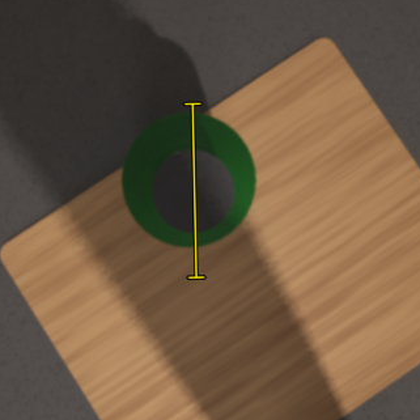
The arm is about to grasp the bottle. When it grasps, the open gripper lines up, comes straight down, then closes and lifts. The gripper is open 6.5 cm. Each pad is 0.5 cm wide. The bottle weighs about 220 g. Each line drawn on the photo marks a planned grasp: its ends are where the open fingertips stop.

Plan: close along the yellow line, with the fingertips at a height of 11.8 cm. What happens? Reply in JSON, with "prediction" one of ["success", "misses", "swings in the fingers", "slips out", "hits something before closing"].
{"prediction": "success"}
